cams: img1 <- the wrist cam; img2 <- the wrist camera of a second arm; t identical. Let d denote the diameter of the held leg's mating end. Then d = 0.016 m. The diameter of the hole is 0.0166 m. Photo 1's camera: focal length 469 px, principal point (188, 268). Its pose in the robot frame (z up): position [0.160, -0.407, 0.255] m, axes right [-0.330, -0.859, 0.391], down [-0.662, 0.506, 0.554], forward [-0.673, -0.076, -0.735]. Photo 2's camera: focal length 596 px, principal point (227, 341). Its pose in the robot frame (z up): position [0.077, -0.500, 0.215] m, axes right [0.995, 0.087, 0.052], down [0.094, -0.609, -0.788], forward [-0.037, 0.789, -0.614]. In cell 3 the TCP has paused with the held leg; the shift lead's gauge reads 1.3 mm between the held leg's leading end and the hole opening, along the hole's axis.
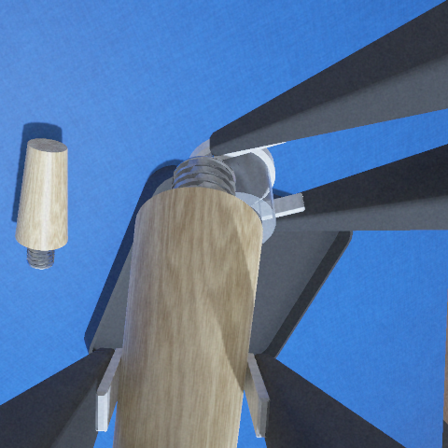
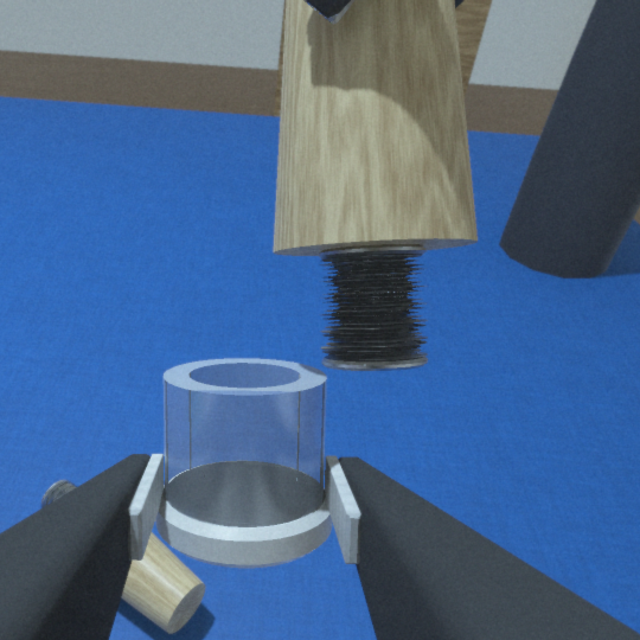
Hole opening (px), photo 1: (232, 224)
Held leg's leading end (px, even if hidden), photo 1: (204, 178)
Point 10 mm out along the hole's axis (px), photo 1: (233, 251)
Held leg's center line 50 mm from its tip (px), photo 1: (183, 367)
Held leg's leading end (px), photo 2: (373, 364)
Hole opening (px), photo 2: (244, 374)
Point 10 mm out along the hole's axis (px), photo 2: (245, 307)
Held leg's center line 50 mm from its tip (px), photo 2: (366, 17)
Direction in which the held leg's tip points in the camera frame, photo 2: [0.04, 1.00, 0.08]
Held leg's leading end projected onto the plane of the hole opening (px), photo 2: (373, 373)
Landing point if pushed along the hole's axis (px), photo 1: (204, 174)
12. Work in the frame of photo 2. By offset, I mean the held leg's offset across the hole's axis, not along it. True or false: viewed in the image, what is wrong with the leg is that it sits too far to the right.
True
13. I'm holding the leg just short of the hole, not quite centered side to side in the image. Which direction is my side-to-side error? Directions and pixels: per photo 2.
Rightward.
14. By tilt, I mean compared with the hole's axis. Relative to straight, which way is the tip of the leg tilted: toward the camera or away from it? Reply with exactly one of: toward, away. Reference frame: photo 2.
toward
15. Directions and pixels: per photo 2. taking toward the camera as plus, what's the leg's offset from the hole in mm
-3 mm
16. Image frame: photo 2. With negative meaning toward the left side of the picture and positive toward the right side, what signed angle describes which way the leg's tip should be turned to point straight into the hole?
-3°
